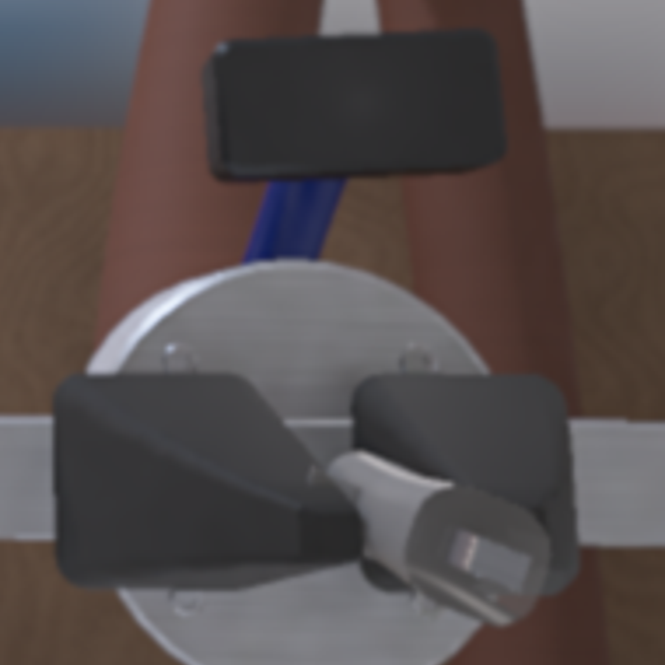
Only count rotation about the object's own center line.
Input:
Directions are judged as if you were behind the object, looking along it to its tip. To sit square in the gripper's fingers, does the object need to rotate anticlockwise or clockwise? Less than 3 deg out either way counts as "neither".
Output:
clockwise
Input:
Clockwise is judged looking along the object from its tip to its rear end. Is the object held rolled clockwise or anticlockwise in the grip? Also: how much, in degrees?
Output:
clockwise, 22 deg
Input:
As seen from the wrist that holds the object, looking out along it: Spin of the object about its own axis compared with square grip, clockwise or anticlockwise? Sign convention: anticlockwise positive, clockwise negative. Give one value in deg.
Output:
22
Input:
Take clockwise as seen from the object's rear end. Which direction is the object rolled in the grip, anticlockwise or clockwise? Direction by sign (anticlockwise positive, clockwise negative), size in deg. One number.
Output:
22
